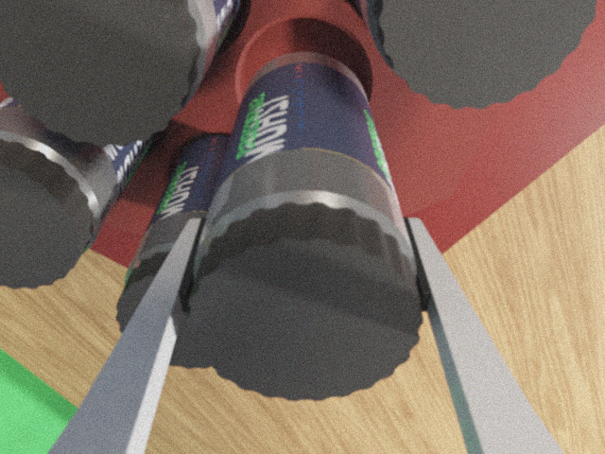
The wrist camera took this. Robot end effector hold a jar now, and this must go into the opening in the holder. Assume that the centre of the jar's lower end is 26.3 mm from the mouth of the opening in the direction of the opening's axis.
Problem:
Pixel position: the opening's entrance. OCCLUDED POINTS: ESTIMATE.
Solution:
(303, 87)
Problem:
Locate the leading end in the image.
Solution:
(304, 115)
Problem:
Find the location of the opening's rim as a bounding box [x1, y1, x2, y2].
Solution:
[239, 18, 367, 145]
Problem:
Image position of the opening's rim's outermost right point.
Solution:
(368, 86)
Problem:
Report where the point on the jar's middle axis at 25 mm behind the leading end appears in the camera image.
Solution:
(304, 142)
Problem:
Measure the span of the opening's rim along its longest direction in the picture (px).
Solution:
128
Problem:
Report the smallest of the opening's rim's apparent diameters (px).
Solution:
126
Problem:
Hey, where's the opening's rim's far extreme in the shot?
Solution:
(304, 145)
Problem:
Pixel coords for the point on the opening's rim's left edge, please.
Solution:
(239, 87)
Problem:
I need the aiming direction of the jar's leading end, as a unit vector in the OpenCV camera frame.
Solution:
[0.00, -0.58, 0.81]
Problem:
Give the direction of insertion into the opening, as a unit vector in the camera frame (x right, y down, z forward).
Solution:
[0.00, -0.58, 0.81]
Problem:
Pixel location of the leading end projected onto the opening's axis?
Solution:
(304, 109)
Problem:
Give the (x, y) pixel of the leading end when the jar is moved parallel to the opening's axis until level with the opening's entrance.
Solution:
(304, 92)
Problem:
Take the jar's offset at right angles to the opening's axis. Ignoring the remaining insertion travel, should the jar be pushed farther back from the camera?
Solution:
No.
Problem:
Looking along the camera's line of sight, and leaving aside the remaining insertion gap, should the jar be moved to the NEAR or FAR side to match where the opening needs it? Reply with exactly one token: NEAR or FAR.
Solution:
NEAR
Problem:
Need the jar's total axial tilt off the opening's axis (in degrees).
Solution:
0.1
